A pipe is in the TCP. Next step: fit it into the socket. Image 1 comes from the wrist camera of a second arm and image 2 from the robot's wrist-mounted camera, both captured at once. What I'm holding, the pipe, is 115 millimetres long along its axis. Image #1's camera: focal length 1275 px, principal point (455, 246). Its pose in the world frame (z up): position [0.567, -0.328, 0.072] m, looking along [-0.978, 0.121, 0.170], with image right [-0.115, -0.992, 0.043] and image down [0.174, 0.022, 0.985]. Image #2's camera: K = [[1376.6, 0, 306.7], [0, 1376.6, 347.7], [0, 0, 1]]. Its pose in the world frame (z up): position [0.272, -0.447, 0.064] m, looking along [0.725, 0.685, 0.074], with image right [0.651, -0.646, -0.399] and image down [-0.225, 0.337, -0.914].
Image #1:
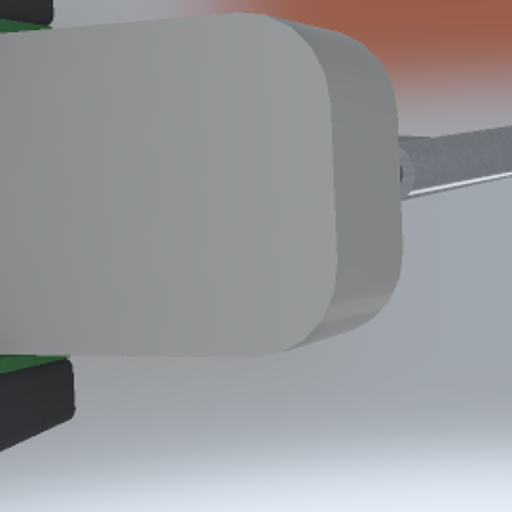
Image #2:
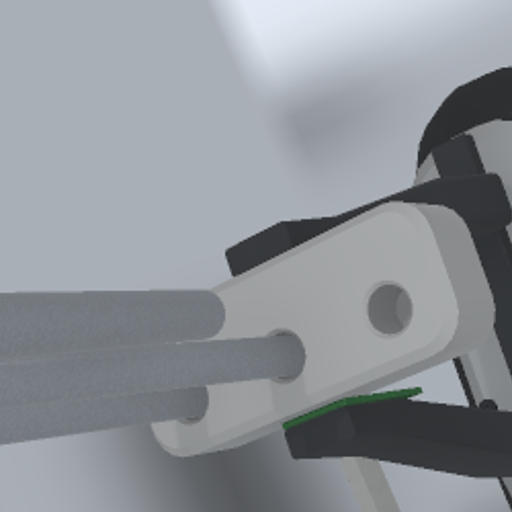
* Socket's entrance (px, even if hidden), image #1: (284, 144)
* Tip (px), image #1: (390, 173)
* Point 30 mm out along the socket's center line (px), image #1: (401, 148)
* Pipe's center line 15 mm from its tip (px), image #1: (453, 161)
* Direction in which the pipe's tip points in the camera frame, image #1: [-0.53, 0.15, -0.83]
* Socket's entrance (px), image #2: (386, 309)
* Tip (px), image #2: (202, 314)
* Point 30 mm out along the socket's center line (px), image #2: (289, 314)
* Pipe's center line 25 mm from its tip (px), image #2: (127, 319)
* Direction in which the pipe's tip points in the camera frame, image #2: [0.32, -0.05, 0.95]
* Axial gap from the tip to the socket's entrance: 42 mm
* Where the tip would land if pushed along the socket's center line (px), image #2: (351, 308)
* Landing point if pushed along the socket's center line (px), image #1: (223, 177)
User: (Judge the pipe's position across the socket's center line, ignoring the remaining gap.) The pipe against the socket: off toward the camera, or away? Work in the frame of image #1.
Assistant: away
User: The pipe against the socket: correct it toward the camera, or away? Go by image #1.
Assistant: toward the camera
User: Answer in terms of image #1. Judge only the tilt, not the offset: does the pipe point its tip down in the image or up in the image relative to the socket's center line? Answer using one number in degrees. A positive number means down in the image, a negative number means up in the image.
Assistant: 6
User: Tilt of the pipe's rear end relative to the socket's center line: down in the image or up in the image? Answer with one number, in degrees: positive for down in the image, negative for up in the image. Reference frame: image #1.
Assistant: -6
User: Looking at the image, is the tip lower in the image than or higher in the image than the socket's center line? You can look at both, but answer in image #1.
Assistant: Lower
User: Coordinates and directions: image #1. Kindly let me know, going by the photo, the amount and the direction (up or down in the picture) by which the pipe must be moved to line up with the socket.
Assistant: Up, 3 mm
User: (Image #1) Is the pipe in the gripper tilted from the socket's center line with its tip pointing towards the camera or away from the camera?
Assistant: Away
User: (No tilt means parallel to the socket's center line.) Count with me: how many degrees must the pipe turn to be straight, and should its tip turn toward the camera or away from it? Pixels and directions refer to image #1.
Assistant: 13 degrees, toward the camera.
